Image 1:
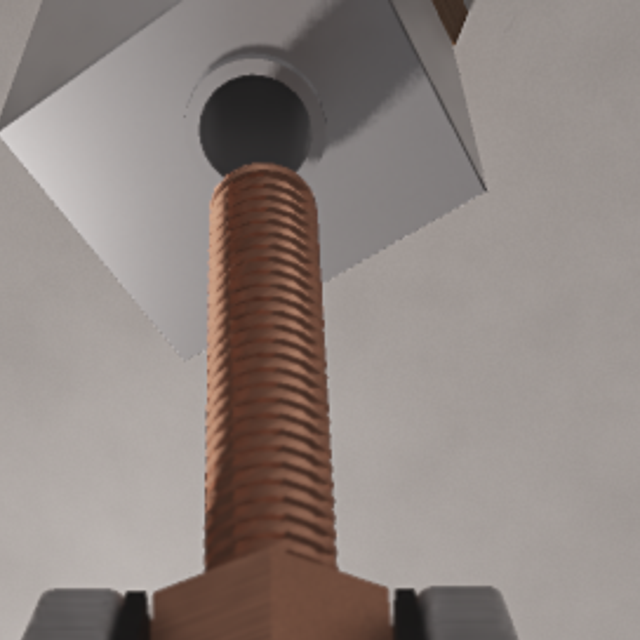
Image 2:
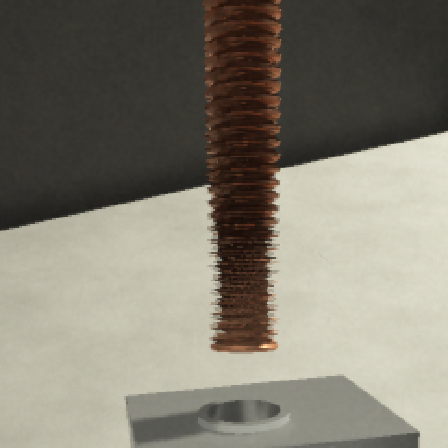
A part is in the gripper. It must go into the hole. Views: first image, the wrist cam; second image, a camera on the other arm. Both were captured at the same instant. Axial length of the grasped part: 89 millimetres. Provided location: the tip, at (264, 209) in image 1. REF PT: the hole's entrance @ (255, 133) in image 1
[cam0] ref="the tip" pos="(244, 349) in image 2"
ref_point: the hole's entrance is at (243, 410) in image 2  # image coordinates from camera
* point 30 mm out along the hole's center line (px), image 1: (252, 236)
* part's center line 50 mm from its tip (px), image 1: (269, 466)
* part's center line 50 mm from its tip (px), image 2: (242, 100)
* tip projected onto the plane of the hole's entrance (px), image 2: (245, 403)
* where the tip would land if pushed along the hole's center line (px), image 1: (264, 168)

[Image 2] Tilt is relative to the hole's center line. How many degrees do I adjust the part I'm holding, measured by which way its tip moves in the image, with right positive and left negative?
2°

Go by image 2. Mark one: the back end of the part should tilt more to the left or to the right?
left

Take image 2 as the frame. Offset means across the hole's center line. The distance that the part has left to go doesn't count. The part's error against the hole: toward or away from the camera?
Away

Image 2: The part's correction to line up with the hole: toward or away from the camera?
Toward

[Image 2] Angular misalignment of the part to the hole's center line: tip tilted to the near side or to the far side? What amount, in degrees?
near side, 8°

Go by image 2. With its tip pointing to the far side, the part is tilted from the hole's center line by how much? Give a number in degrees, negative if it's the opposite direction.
-8

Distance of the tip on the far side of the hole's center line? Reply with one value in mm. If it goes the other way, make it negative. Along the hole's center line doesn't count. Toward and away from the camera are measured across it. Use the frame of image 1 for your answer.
5.1

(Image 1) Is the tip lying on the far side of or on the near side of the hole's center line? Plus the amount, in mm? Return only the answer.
far side, 5.1 mm
